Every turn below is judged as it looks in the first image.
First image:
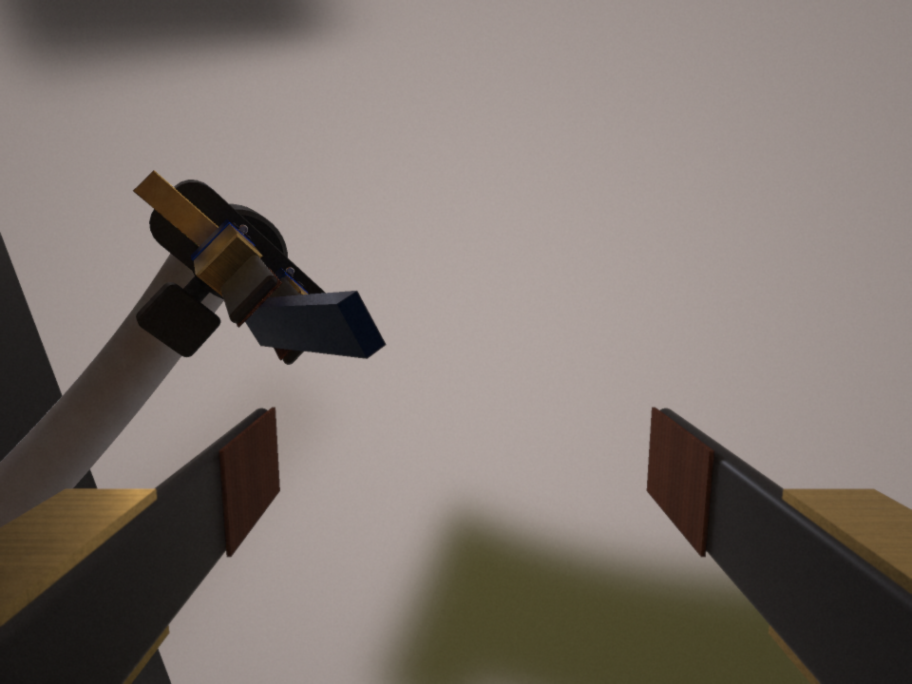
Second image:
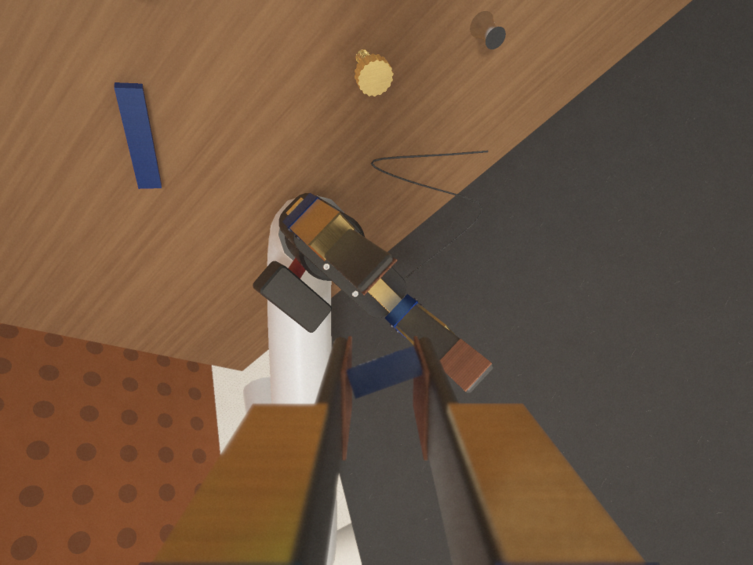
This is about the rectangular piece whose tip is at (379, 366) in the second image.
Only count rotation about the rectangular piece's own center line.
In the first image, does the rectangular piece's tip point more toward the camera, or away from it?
Toward
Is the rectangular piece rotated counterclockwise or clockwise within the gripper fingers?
Clockwise
